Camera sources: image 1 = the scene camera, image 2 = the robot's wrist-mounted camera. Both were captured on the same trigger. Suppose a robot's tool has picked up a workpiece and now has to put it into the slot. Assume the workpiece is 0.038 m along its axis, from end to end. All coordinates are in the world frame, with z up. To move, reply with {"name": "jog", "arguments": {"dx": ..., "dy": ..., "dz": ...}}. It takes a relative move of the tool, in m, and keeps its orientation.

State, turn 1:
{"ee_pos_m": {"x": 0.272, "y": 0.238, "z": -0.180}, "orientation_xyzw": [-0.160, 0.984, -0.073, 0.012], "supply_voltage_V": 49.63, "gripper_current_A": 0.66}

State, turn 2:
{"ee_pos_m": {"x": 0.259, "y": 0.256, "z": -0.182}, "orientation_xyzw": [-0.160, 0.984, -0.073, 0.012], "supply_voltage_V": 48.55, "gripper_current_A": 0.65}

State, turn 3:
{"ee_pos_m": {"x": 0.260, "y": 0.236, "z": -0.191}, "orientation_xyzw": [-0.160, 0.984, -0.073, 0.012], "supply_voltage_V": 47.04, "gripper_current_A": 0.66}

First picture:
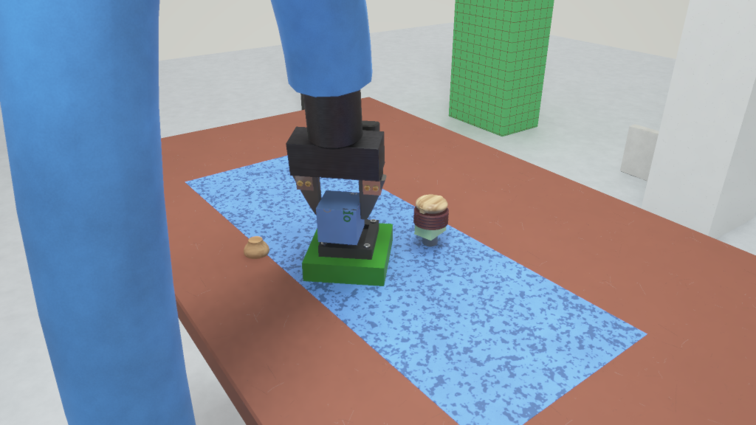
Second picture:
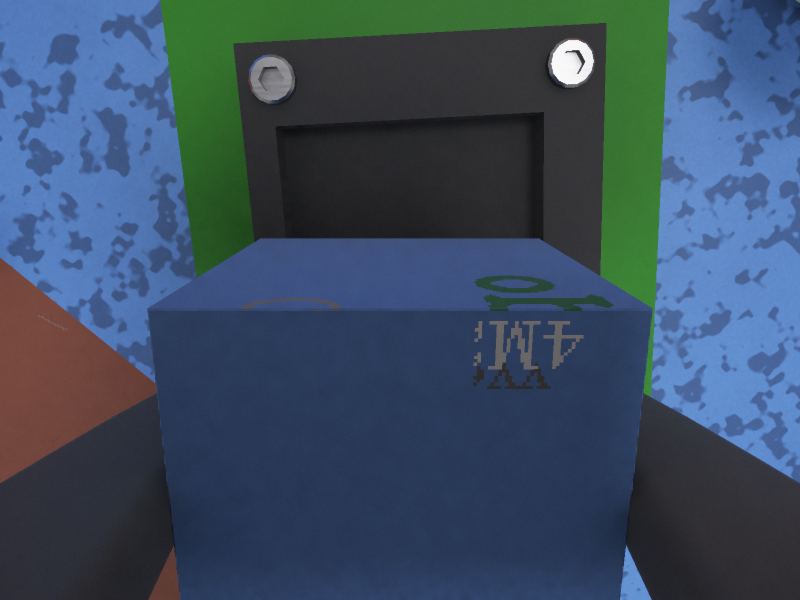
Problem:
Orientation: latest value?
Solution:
[-0.160, 0.984, -0.073, 0.012]

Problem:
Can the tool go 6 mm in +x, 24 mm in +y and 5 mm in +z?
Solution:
{"name": "jog", "arguments": {"dx": 0.006, "dy": 0.024, "dz": 0.005}}
